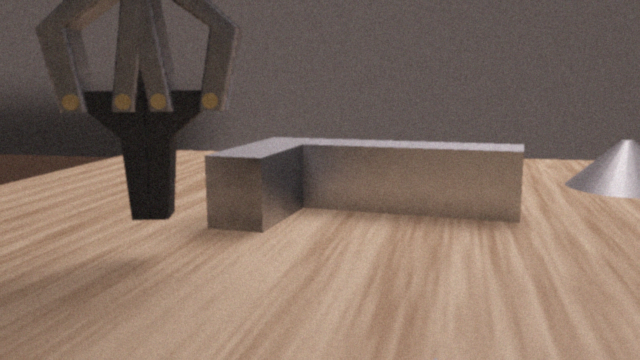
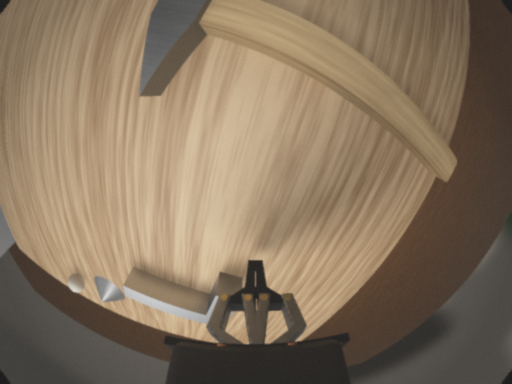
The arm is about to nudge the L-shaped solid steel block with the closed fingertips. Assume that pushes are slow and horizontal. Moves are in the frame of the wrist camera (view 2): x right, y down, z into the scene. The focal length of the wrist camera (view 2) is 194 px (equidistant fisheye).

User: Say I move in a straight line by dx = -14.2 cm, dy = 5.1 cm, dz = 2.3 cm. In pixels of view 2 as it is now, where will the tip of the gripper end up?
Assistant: [130, 287]

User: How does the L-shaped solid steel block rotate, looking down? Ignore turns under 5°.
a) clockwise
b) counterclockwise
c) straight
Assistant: b
